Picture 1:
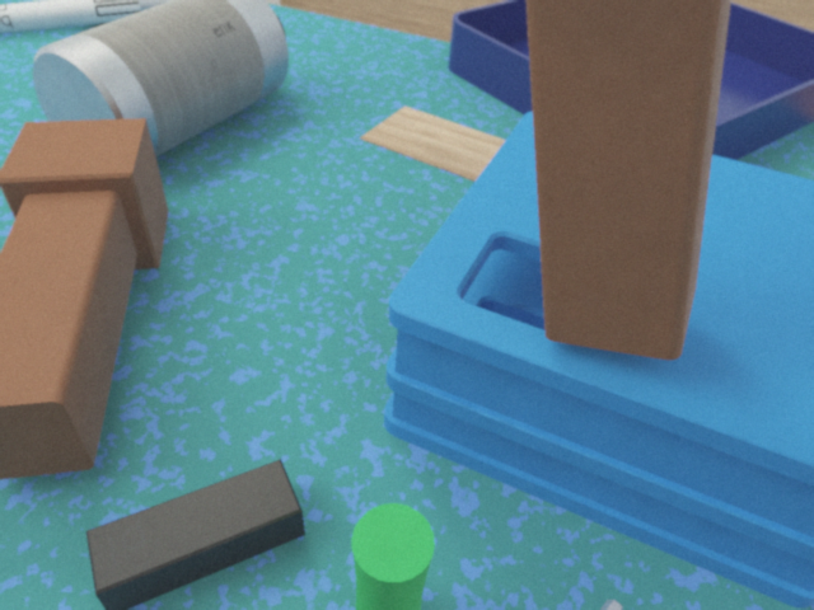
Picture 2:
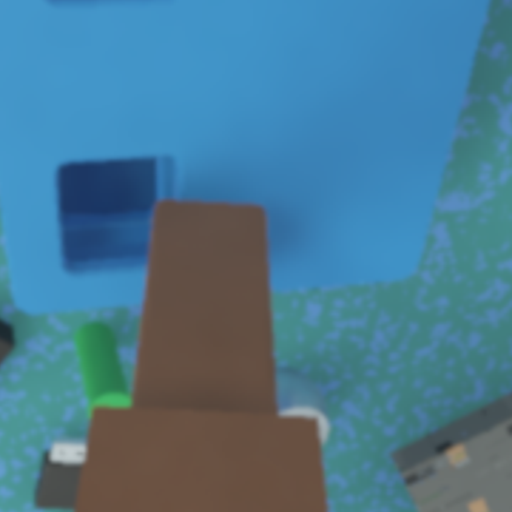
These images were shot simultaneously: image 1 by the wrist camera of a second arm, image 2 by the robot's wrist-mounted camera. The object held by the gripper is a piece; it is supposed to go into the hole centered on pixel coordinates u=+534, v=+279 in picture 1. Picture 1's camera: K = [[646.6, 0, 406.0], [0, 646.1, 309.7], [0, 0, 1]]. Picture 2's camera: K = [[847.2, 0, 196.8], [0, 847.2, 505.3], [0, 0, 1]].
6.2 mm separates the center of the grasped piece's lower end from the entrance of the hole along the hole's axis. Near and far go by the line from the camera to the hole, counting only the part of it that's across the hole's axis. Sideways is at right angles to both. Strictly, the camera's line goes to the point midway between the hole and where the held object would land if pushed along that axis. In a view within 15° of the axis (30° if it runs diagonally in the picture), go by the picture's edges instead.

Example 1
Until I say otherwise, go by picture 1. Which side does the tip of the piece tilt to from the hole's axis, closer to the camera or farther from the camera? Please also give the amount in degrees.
Closer, 1 degree
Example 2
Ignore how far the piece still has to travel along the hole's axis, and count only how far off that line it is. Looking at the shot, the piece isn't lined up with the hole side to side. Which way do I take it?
Left
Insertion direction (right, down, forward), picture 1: [-0.05, 0.72, 0.69]
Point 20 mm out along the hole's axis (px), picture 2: (134, 262)
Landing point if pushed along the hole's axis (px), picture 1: (613, 329)
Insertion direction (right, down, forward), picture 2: [-0.22, -0.73, 0.65]
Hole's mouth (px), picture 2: (120, 218)
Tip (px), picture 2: (207, 252)
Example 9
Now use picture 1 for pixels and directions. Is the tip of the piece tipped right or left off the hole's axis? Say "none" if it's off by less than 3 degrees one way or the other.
Right
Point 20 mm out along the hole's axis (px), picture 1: (551, 212)
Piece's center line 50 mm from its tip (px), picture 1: (629, 83)
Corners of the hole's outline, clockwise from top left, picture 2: (57, 165), (179, 157), (176, 265), (65, 274)
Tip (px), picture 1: (621, 309)
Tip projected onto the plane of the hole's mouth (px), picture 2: (202, 239)
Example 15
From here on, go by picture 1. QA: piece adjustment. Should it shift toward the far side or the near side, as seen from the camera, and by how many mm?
Far side, 9.0 mm
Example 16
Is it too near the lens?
Yes
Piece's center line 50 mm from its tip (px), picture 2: (203, 376)
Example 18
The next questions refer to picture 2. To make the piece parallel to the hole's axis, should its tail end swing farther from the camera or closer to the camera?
Farther
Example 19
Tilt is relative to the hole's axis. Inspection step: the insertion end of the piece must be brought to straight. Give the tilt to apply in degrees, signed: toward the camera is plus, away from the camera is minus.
5°
